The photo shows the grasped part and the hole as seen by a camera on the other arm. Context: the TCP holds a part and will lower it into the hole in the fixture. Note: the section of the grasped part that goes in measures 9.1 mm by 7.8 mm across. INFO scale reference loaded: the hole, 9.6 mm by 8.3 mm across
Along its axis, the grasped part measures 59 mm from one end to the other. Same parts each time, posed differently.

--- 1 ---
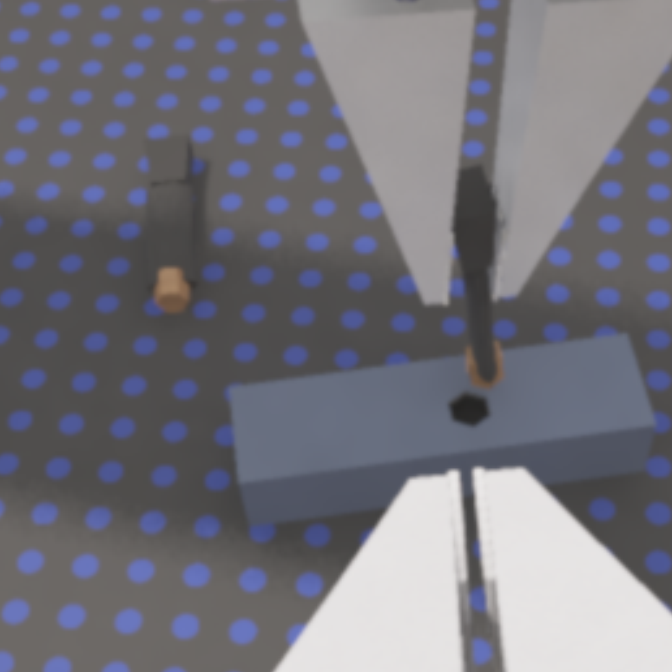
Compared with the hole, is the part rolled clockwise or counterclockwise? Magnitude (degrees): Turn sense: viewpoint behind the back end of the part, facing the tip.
counterclockwise, 1.8°

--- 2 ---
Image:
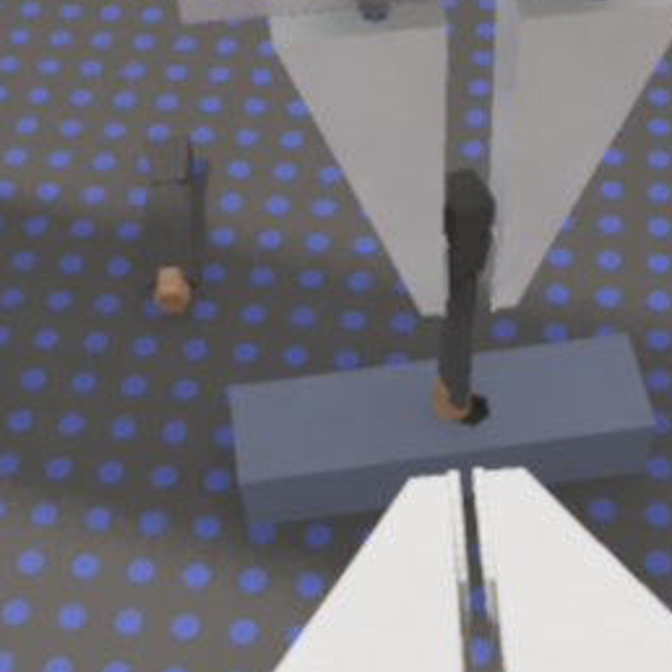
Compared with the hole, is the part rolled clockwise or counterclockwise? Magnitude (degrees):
counterclockwise, 12.3°

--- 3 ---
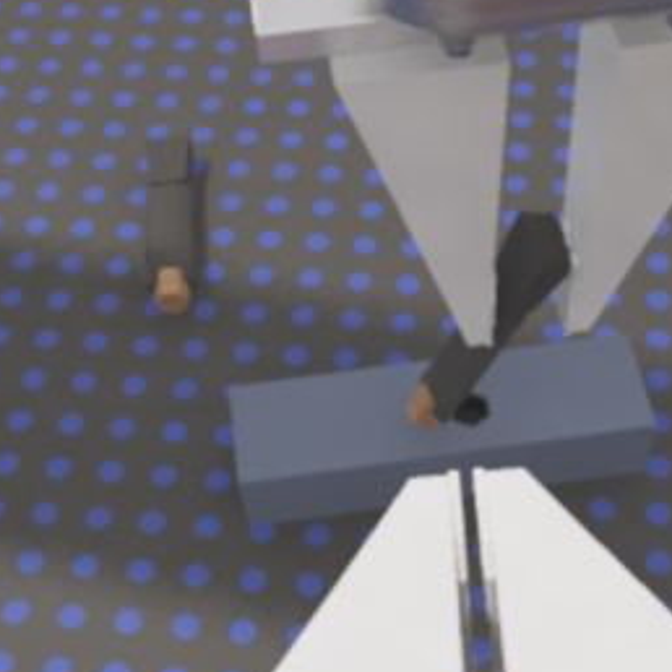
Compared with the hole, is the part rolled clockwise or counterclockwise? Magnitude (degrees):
counterclockwise, 13.8°
